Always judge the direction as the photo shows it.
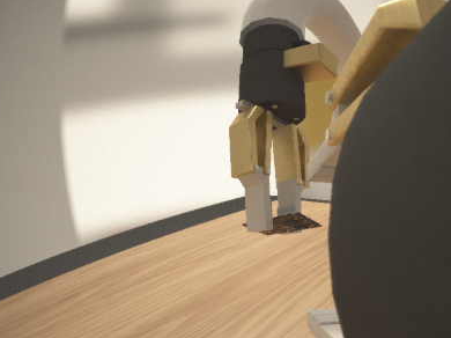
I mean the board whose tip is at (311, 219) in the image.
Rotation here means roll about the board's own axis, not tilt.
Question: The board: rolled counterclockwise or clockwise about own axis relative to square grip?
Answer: Clockwise
